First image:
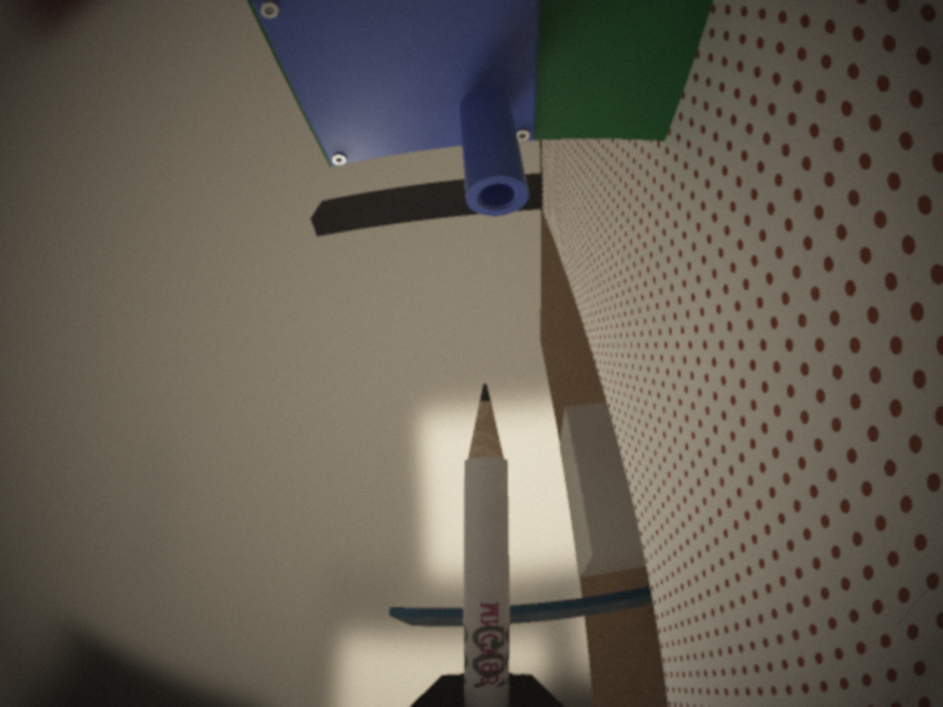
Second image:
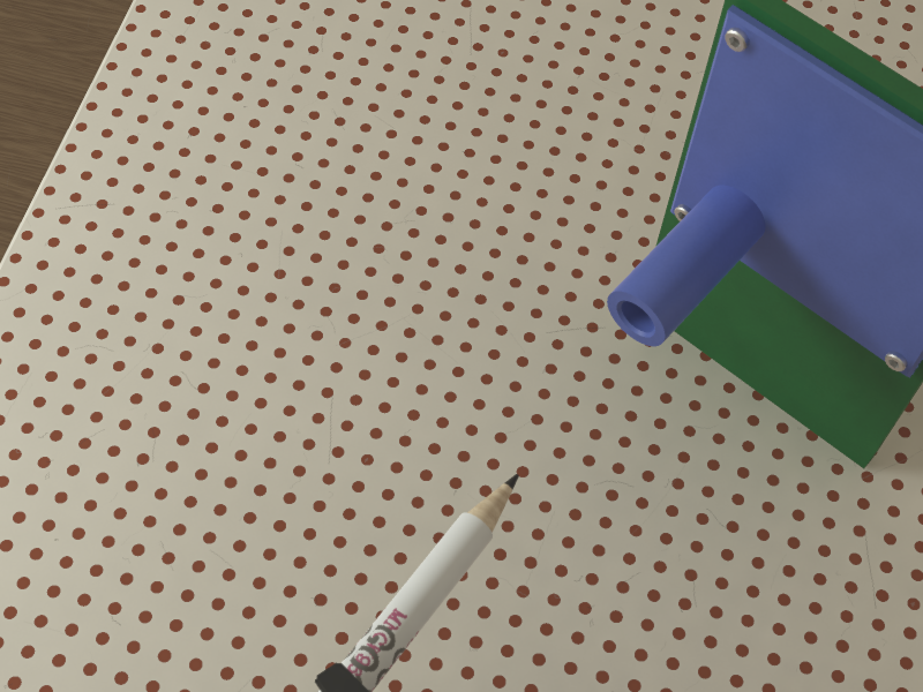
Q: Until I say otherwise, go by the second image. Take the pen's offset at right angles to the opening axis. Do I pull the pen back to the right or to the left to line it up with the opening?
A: left

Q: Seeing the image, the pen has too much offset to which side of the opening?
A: The right

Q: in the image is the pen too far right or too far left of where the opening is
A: too far right

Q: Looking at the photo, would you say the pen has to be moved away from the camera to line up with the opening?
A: Yes

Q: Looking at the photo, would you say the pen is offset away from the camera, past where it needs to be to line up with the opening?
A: No

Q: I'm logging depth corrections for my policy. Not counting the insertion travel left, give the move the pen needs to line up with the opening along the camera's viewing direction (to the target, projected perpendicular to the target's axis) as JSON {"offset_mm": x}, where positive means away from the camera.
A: {"offset_mm": 9.9}

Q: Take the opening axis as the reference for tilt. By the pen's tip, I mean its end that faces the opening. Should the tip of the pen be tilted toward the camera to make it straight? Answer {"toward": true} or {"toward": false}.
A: {"toward": true}

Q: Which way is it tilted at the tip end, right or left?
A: left

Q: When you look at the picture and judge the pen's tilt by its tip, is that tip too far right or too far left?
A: The tip is too far left.
